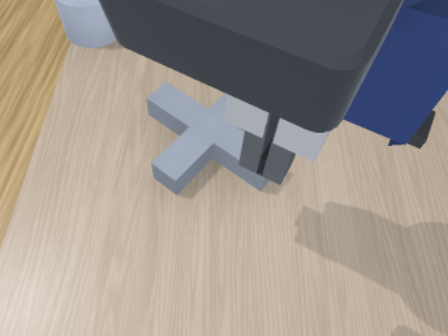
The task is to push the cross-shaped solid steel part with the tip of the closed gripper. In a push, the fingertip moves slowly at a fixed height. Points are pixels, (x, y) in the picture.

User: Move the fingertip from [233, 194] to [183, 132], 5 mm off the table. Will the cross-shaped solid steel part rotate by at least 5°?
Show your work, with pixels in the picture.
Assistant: In the picture, it goes mostly up.
The center of mass is at [210, 133].
The push's line passes left of the center of mass.
Pushing up, left of the center of mass, turns it clockwise.
Answer: Yes.
